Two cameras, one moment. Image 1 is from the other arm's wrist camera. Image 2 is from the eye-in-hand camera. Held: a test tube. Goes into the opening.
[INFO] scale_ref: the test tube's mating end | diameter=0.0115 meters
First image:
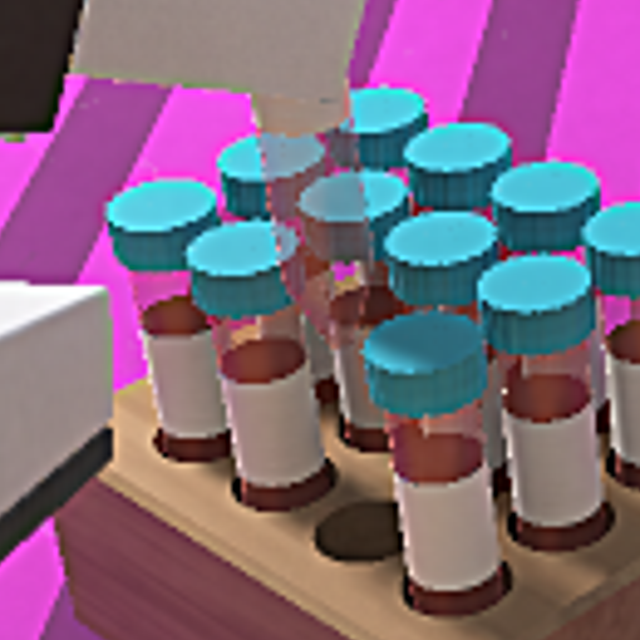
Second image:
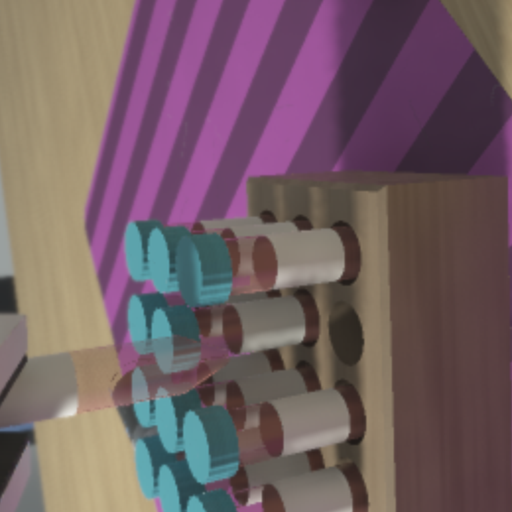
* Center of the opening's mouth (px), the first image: [368, 531]
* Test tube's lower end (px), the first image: [340, 342]
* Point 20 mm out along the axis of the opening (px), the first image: [348, 403]
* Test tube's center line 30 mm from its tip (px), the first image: [306, 130]
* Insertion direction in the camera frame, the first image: [0.02, 0.84, 0.54]
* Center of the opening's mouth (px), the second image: [345, 333]
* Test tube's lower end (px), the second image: [226, 356]
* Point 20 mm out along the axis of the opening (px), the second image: [264, 347]
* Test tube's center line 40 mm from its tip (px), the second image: [27, 390]
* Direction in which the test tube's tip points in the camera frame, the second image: [0.89, -0.06, 0.45]
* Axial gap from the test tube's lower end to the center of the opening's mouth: 28.4 mm
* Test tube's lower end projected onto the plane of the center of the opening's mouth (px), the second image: [343, 335]
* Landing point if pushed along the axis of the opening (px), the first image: [369, 526]

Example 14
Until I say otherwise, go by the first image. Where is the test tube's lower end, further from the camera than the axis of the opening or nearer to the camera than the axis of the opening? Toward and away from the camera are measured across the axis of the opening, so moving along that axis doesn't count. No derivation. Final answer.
Further

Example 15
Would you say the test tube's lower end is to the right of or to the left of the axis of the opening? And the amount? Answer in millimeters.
Right, 0.2 mm
